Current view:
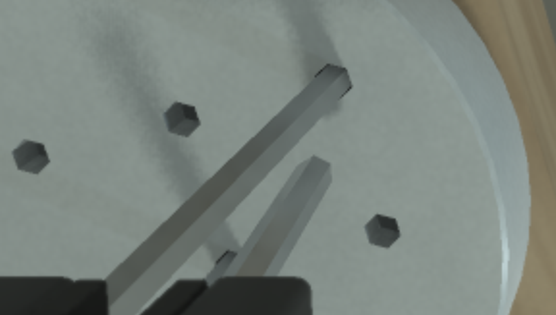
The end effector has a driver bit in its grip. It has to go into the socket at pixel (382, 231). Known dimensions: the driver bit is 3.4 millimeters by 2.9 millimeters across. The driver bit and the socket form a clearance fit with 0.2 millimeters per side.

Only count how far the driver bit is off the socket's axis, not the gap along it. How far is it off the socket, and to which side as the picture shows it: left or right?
3 mm to the left
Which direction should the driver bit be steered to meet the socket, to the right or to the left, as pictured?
It should be steered to the right.
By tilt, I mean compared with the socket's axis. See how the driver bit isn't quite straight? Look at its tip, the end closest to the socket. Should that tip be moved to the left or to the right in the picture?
Right
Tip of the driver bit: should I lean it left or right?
Right.
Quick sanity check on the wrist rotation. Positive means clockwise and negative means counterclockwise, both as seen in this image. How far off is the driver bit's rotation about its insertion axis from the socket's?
14.2°
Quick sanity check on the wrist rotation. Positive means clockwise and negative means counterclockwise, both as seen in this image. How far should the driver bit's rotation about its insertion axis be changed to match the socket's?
-14.2°
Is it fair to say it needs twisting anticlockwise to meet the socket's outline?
Yes
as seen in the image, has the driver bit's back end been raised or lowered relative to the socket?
it's been raised.
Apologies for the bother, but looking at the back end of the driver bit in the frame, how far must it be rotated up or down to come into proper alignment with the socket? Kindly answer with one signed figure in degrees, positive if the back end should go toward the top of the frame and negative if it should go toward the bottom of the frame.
-2.4°
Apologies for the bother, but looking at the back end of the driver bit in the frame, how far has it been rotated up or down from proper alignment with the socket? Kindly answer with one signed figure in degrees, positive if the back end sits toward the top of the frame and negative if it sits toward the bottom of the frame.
+2.4°
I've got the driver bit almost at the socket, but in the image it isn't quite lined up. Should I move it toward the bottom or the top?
bottom
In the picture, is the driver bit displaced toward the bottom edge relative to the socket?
No
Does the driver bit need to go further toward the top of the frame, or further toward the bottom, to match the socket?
Further toward the bottom
